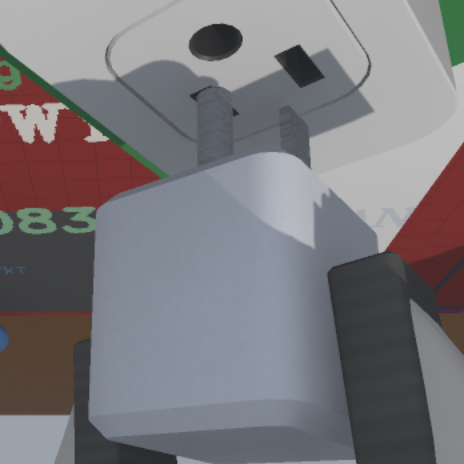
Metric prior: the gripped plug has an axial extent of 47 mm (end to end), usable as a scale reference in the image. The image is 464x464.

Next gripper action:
Tilt the gripped plug's tail end 3 degrees towards the camera, pivoting on its tip. Move the gripped plug 0.0008 m right and 0.0073 m towards the camera. Then push it straight in.
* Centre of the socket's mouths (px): (237, 67)
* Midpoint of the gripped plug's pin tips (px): (235, 114)
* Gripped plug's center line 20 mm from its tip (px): (238, 244)
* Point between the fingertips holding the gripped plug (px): (237, 319)
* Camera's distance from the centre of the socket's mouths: 10.5 cm
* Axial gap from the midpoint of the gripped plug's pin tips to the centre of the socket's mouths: 0.0021 m
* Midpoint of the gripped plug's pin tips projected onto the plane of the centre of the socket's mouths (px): (234, 101)
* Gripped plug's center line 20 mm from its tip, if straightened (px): (243, 240)
